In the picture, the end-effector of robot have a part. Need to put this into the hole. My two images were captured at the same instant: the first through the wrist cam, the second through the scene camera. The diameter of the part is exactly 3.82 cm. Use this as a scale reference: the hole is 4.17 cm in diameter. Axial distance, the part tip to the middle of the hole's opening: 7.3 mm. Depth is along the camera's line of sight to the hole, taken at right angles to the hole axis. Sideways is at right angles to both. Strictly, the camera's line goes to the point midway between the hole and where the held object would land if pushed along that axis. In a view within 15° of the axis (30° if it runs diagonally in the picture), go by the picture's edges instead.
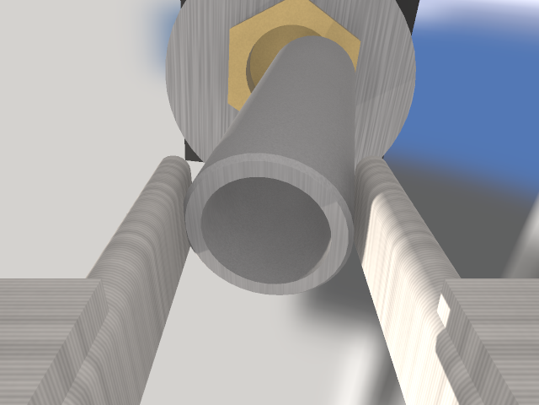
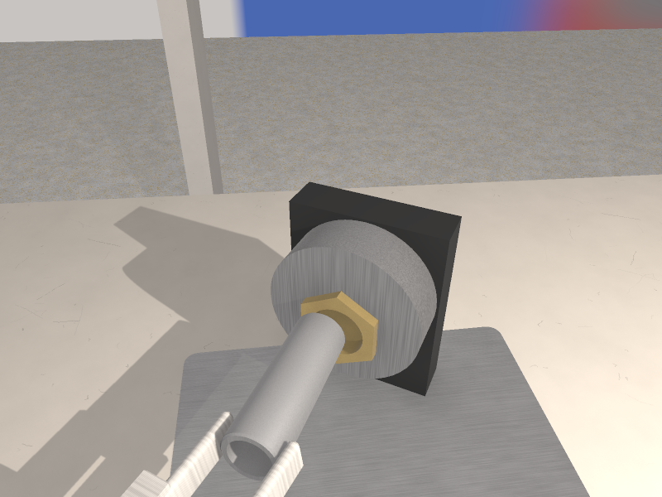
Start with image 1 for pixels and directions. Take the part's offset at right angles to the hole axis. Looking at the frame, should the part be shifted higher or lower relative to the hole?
Higher
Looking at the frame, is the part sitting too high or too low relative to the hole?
Too low
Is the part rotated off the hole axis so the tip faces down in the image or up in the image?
up
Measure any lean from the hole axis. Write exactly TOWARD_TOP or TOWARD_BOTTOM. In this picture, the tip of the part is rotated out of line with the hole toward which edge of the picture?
TOWARD_TOP
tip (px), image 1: (311, 81)
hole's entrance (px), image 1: (291, 73)
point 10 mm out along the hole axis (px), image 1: (290, 79)
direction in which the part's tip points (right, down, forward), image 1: [0.17, -0.53, 0.83]
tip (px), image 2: (320, 334)
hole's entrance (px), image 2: (336, 332)
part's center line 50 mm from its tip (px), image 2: (293, 381)
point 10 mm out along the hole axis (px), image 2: (330, 341)
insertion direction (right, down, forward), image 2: [0.42, -0.52, 0.74]
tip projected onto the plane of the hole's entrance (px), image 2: (324, 327)
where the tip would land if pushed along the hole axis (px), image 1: (311, 77)
